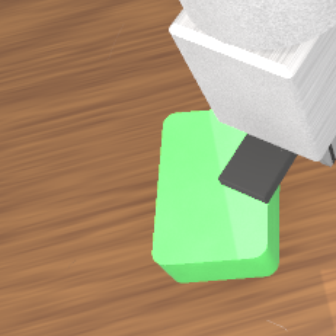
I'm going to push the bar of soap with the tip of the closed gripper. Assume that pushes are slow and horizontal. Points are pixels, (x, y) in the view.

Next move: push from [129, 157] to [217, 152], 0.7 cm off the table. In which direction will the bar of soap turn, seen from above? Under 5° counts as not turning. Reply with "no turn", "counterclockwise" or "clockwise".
clockwise
